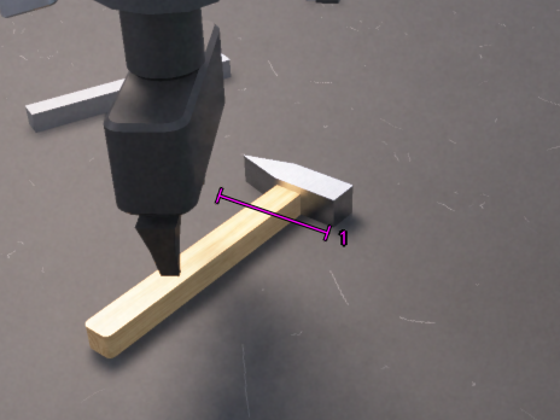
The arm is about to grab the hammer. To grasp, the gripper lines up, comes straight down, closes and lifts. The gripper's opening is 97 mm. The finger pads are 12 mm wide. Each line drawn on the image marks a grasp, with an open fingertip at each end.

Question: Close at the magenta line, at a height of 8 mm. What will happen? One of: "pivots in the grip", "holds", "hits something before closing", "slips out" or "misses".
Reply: holds
